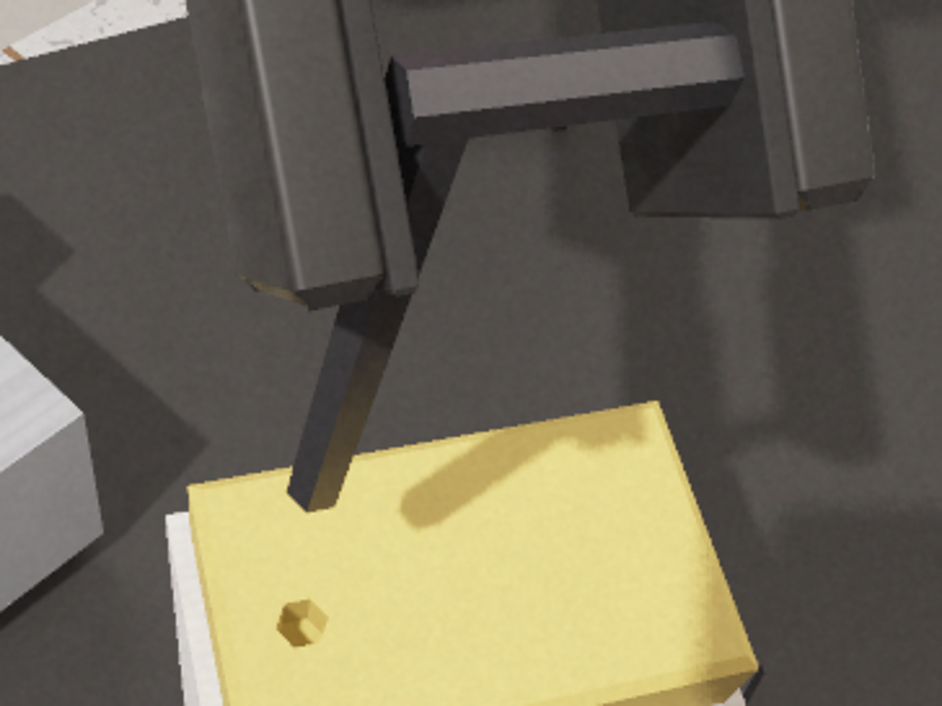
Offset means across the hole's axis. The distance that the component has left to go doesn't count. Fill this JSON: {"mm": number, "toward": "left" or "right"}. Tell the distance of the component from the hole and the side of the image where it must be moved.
{"mm": 0.7, "toward": "right"}

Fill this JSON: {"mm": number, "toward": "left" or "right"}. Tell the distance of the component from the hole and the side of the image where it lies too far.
{"mm": 0.7, "toward": "left"}

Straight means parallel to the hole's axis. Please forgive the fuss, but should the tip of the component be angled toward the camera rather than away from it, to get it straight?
No

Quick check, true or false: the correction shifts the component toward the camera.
True

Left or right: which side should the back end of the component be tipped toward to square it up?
Left
